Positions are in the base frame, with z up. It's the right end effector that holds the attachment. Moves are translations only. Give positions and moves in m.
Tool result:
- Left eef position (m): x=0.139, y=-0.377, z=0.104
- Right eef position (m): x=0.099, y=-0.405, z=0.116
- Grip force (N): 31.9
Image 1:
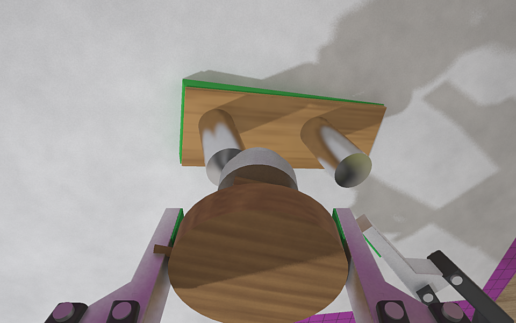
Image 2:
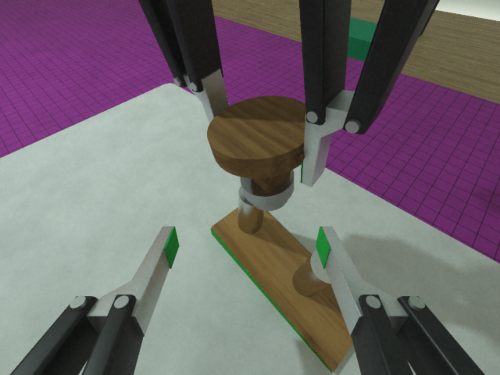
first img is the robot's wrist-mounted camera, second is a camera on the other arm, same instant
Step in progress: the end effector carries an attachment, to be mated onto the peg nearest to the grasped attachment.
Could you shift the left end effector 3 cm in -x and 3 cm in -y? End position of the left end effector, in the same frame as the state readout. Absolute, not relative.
x=0.109, y=-0.407, z=0.104
